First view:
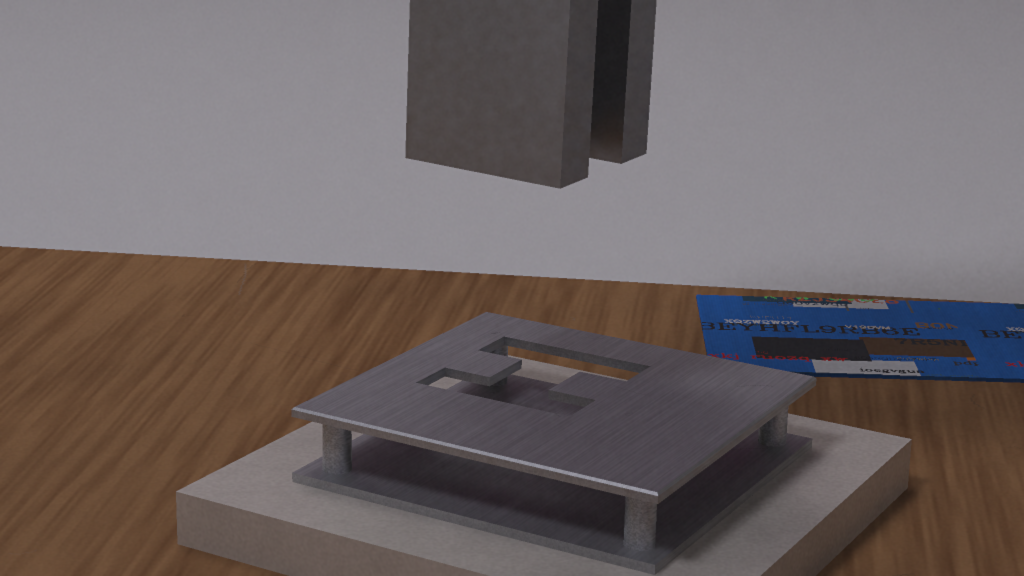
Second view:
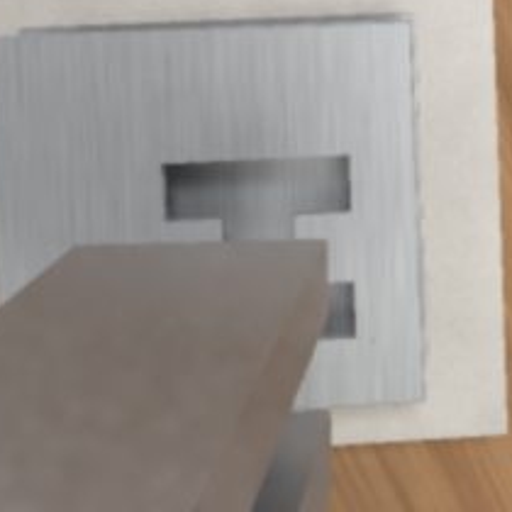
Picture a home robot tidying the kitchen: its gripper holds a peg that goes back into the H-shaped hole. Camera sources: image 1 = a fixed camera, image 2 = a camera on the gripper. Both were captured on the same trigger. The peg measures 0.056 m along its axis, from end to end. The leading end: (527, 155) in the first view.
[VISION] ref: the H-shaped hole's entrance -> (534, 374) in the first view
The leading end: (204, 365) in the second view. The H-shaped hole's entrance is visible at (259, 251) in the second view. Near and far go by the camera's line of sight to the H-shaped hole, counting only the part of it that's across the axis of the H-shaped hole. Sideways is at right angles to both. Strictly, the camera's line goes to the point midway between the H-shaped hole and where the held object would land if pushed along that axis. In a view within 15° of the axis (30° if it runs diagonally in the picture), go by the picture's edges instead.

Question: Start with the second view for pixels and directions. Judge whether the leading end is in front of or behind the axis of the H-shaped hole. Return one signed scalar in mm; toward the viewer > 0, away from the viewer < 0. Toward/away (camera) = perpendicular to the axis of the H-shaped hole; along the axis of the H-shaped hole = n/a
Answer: +1.7
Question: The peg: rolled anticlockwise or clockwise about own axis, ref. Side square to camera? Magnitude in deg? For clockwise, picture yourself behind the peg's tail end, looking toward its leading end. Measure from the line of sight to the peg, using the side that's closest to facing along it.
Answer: 33° anticlockwise
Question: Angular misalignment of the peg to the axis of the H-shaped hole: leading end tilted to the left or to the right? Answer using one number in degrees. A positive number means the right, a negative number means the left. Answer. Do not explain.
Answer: +1
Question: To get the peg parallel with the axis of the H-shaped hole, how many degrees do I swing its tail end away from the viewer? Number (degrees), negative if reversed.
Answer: -1
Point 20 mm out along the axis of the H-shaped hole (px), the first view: (537, 266)
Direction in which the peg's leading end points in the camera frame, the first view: [-0.04, 0.95, 0.31]
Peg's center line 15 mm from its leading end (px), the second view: (160, 436)
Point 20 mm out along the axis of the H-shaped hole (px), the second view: (228, 303)
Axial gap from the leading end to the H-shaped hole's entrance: 39.7 mm
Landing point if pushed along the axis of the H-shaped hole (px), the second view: (272, 246)
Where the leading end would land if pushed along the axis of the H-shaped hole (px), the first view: (522, 373)
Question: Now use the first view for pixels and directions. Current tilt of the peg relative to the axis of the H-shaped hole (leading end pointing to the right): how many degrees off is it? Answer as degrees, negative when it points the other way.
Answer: -1
